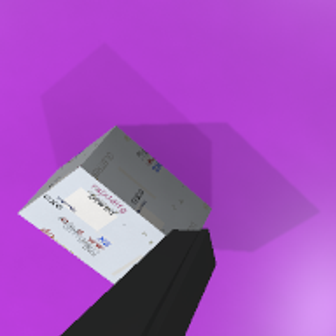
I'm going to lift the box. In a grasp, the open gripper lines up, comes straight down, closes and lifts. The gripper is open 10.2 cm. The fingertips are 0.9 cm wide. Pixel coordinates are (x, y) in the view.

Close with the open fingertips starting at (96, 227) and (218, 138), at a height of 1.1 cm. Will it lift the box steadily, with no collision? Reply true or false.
true
